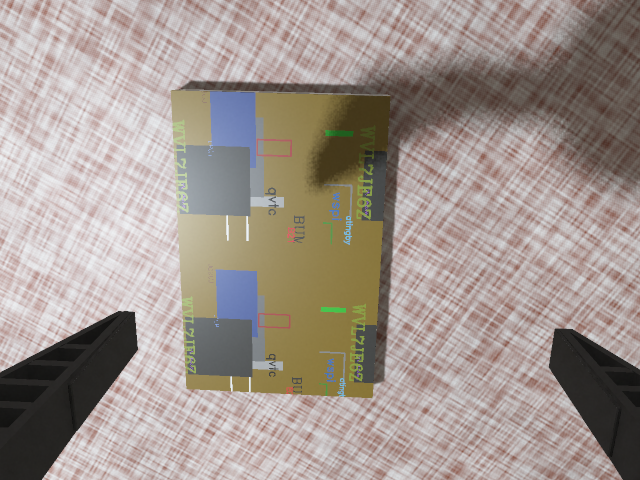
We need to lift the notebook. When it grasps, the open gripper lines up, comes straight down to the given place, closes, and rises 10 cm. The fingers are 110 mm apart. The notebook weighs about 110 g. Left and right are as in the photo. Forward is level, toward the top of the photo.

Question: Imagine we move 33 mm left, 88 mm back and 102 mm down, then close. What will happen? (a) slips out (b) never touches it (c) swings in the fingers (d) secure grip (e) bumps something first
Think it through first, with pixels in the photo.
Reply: Open fingertips: (163, 398) and (387, 408)
Their height above the table: 4 mm
Way in: clear.
Between the pads: nothing. They close 5 mm to the side of it.
Answer: b
